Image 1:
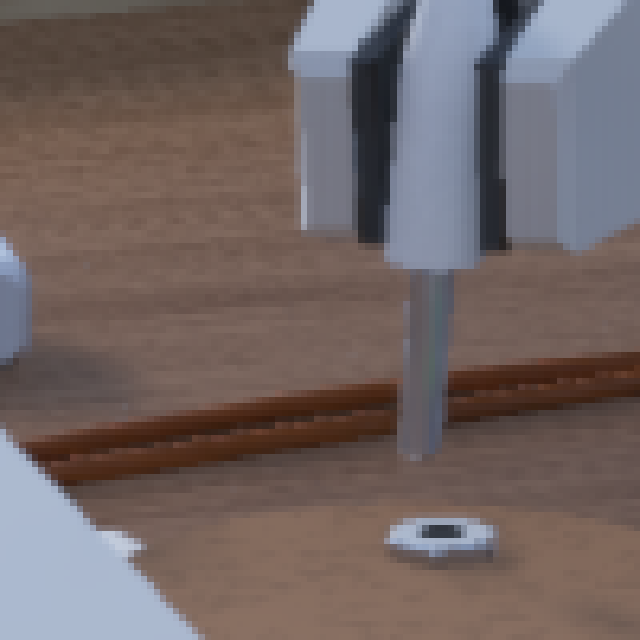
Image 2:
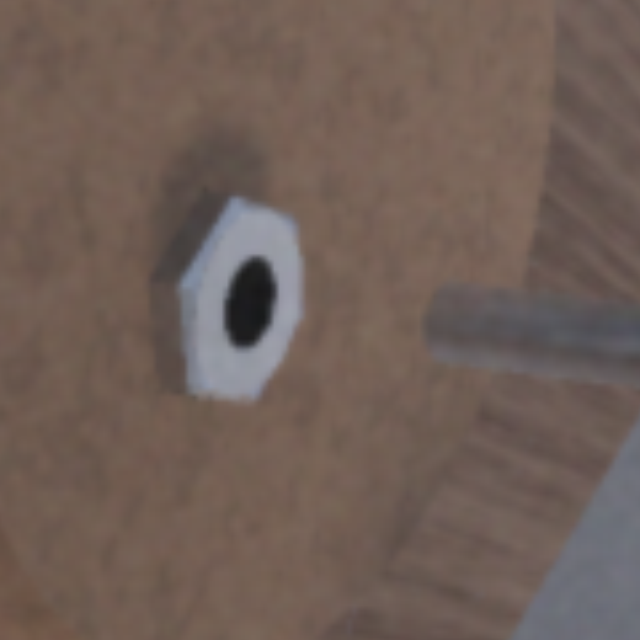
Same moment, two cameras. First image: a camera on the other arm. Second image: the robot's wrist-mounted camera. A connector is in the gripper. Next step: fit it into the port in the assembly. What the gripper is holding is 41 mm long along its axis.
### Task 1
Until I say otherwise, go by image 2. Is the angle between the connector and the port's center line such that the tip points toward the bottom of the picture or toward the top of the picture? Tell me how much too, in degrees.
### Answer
down, 2 deg

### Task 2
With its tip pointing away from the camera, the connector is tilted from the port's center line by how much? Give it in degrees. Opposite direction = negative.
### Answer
2

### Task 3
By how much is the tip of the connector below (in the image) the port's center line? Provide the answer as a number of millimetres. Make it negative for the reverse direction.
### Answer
-0.6

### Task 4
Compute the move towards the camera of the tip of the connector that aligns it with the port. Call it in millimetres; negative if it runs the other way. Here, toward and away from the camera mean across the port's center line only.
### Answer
3.0

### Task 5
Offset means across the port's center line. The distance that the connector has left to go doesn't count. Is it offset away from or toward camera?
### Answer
Away
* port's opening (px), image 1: [442, 532]
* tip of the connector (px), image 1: [417, 454]
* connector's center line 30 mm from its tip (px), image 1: [445, 123]
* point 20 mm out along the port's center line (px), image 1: [451, 318]
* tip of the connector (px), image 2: [435, 320]
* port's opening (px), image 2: [250, 303]
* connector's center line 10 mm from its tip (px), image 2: [630, 344]
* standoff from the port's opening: 7.9 mm
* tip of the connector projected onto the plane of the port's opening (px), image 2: [285, 296]
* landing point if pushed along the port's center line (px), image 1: [414, 538]

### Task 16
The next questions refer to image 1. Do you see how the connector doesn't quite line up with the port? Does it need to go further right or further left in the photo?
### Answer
It needs to go further right.

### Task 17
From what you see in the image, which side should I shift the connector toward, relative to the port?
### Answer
The right
